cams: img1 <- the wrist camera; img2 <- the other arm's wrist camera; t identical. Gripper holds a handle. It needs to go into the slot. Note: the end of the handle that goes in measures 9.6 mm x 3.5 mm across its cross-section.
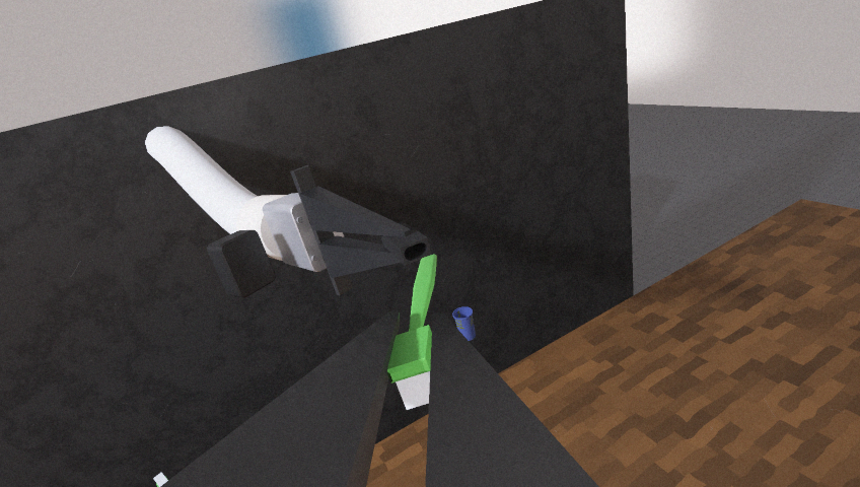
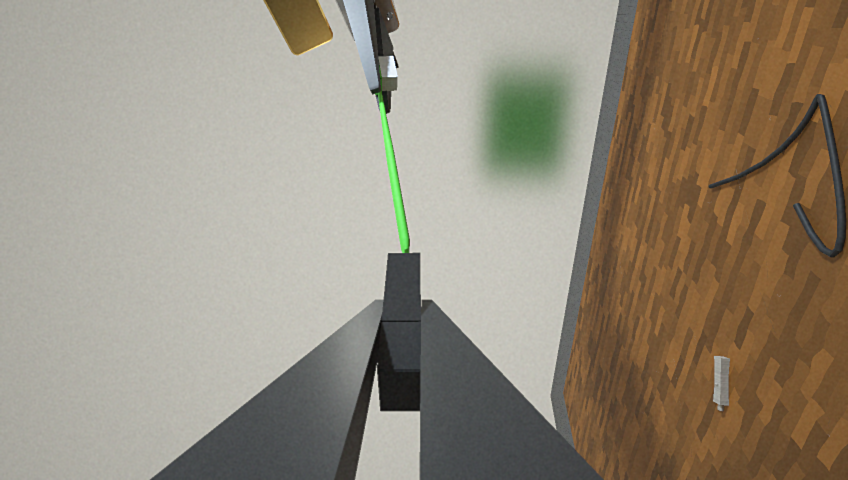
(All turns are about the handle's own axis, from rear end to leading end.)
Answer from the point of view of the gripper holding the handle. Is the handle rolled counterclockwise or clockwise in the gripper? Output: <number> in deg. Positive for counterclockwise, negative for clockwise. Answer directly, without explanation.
+21

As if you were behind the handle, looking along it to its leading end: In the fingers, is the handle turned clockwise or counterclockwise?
counterclockwise

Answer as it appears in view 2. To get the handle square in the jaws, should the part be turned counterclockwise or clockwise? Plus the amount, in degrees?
counterclockwise, 21°

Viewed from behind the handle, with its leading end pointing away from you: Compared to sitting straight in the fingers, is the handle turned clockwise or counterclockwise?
counterclockwise
